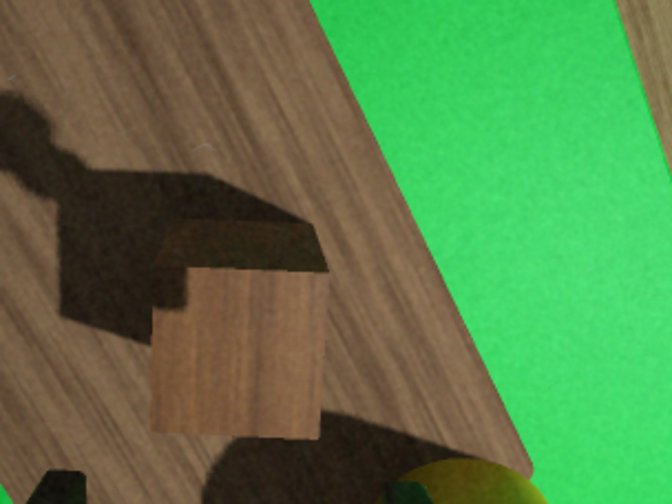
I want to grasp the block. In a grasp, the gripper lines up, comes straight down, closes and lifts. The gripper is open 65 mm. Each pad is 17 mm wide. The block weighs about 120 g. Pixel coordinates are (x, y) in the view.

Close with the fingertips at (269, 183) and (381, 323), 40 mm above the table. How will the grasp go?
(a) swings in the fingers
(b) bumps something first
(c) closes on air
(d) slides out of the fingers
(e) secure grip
d
